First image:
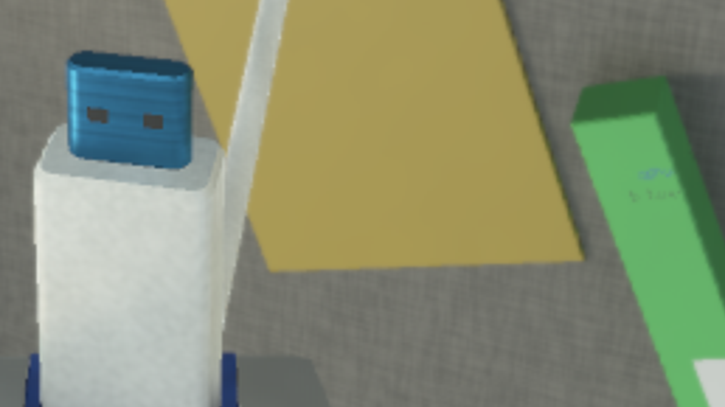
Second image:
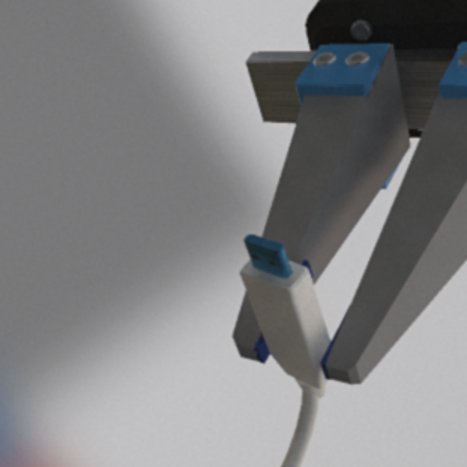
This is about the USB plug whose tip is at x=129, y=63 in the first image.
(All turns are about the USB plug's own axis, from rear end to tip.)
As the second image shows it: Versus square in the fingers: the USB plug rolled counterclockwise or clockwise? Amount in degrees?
11° clockwise
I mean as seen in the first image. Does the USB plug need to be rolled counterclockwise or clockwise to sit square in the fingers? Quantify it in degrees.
11° counterclockwise
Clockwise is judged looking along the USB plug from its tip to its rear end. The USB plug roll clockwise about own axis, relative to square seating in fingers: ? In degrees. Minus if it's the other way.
11
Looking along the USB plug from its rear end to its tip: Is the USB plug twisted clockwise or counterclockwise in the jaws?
counterclockwise
